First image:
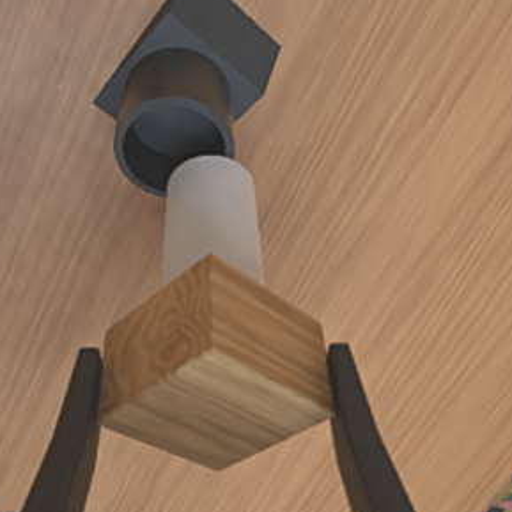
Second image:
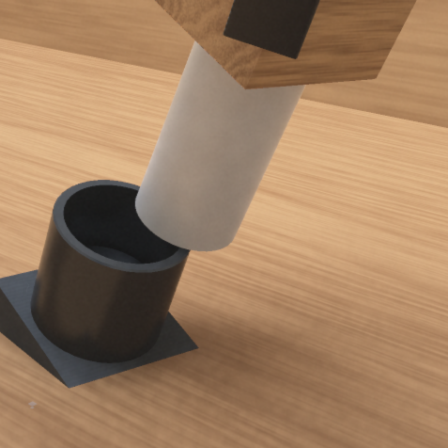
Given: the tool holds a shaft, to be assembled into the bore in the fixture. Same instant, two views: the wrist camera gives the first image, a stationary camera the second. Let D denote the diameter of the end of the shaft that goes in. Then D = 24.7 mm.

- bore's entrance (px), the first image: (174, 152)
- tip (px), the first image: (211, 190)
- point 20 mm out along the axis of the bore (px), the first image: (171, 197)
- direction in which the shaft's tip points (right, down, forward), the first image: [-0.03, -0.72, 0.69]
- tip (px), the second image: (185, 215)
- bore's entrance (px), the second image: (123, 222)
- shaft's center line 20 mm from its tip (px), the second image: (214, 146)
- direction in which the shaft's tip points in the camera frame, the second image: [-0.25, 0.75, 0.61]
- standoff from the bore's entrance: 0.8 mm
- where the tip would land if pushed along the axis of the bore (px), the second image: (185, 218)
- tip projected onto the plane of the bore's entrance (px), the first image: (210, 189)
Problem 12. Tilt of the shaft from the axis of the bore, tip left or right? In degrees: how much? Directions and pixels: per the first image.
0.4° left
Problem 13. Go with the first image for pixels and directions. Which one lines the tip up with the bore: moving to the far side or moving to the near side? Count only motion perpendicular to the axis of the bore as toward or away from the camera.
near side
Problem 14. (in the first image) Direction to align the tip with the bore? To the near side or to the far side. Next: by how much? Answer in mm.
12.2 mm to the near side
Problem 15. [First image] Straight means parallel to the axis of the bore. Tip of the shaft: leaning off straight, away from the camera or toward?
Toward
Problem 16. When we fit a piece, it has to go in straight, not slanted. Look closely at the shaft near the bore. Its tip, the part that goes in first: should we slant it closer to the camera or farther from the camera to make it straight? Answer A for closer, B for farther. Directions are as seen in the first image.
B
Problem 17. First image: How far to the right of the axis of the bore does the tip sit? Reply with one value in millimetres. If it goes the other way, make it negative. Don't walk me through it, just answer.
10.4
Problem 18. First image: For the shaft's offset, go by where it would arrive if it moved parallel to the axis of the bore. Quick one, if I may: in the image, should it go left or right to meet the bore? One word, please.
left
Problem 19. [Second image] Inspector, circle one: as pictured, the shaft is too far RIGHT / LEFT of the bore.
Right
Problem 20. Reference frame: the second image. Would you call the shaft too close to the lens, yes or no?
No
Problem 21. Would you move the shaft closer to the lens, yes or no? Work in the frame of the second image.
Yes
